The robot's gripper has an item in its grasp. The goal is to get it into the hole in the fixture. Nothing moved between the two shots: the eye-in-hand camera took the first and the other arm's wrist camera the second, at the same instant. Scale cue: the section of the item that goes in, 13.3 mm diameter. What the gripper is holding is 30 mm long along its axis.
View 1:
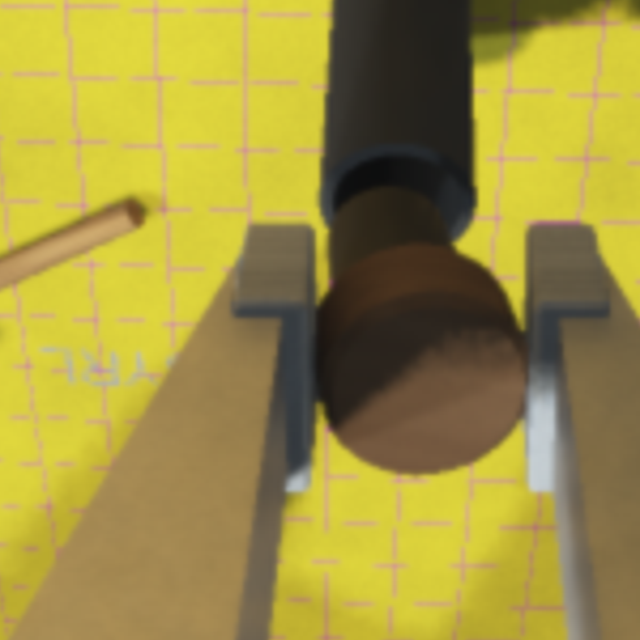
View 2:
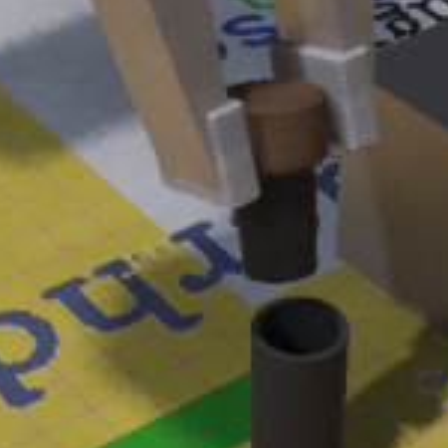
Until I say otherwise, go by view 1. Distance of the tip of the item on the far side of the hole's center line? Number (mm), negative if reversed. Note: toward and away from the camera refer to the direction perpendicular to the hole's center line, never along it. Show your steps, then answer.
View 1: tip at (386, 242), hole at (397, 203)
View 2: tip at (280, 270), hole at (300, 328)
Let g be the gap along the axis, d the offset away from view 1's camera, and s the offset to the right in view 1
s ≈ -1.0 mm
In view 1 it looks 3.9 mm out along the axis: 0.67 g + 0.74 d = 3.9
In view 2 it looks 9.5 mm out along the axis: 0.75 g - 0.5 d + 0.42 s = 9.5
Solving: g = 10.4 mm, d = -4.2 mm
Answer: -4.2
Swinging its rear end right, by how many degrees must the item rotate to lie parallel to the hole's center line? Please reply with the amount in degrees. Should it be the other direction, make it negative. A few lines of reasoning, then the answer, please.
Tip at (386, 242)
20 mm back along its center line: (413, 338)
If it were straight, that would be at (383, 390)
The difference has a component of 29.5 px right
At about 11.06 px/mm, that's 29.5 / 11.06 = 2.7 mm
Its rear end leans asin(2.7 / 20) = 8° that way, so its tip points left
Answer: -8
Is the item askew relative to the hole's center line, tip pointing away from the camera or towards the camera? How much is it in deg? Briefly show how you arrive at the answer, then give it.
Tip at (386, 242)
20 mm back along its center line: (413, 338)
If it were straight, that would be at (383, 390)
The difference has a component of 43.9 px towards the camera
At about 7.46 px/mm, that's 43.9 / 7.46 = 5.9 mm
Its rear end leans asin(5.9 / 20) = 17° that way, so its tip points away from the camera
Answer: 17° away
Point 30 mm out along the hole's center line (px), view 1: (393, 417)
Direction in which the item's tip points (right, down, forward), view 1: [-0.13, -0.34, 0.93]
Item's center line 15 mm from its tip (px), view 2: (274, 181)
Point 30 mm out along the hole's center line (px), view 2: (304, 181)
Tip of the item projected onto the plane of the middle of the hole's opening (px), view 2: (279, 317)
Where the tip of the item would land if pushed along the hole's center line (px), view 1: (388, 173)
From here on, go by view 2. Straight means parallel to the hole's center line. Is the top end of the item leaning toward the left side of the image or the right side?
Left side
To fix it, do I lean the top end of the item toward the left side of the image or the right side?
Right side
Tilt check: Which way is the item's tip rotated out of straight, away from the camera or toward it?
The tip is rotated 18° toward the camera.
